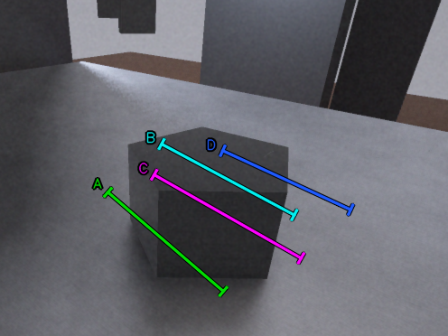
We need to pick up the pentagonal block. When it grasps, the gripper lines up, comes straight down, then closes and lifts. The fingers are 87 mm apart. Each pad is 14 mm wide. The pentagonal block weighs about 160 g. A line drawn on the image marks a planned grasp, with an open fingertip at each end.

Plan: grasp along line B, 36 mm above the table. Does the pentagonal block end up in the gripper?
Yes
